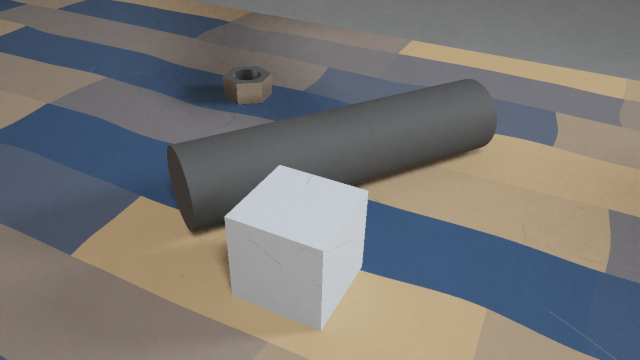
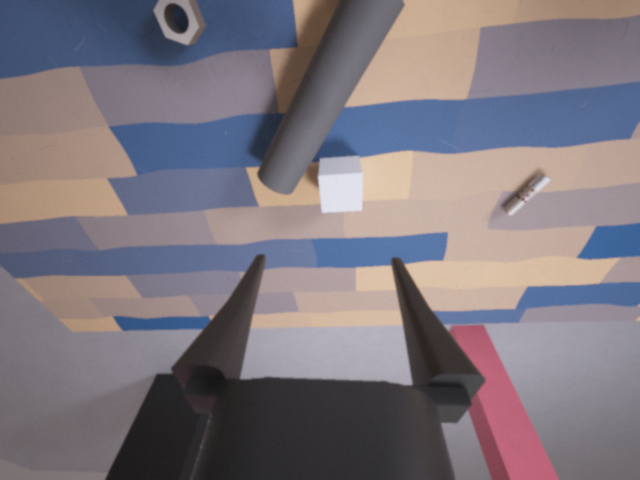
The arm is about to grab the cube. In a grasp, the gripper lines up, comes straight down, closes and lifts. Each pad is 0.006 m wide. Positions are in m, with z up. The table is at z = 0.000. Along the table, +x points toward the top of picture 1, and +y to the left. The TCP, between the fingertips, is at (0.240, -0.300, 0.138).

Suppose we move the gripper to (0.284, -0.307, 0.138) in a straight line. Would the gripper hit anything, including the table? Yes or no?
No
